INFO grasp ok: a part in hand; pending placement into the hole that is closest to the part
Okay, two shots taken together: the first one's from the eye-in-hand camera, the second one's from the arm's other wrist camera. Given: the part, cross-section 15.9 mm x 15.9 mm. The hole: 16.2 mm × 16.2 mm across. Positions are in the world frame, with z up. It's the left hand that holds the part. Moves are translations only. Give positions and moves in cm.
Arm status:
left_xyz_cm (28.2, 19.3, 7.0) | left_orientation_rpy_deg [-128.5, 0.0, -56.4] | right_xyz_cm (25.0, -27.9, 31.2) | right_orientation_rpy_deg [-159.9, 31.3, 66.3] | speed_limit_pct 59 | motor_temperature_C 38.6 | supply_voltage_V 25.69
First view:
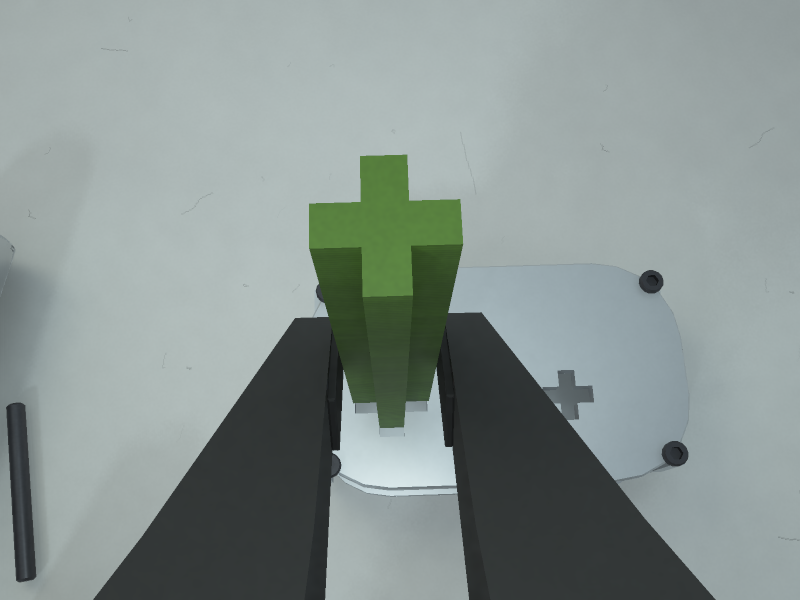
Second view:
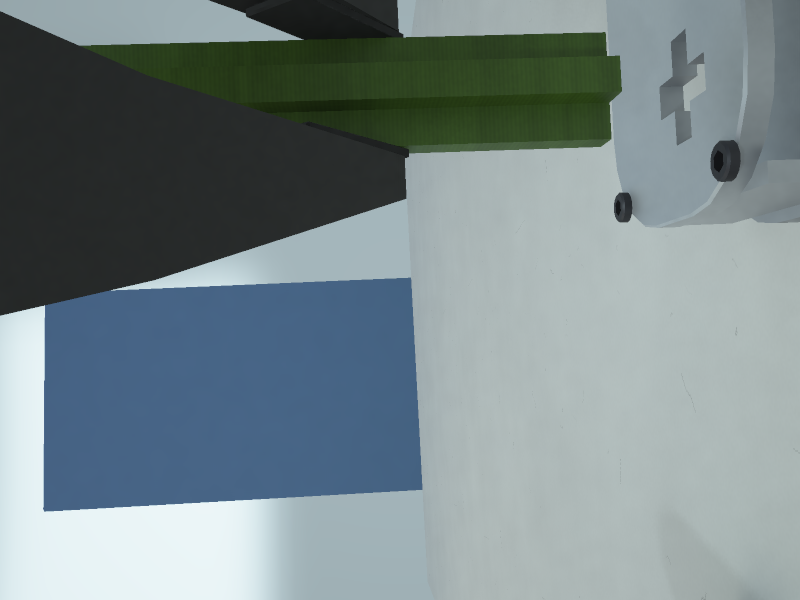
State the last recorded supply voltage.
25.69 V
